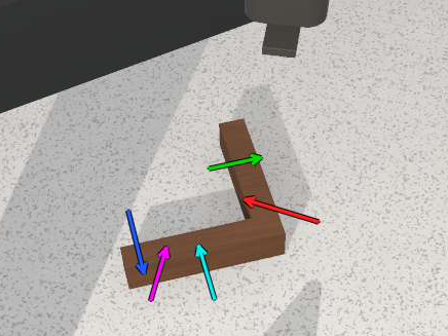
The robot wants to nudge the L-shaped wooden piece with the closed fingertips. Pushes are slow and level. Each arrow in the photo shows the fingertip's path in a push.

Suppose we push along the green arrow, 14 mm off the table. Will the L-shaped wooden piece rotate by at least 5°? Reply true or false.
true
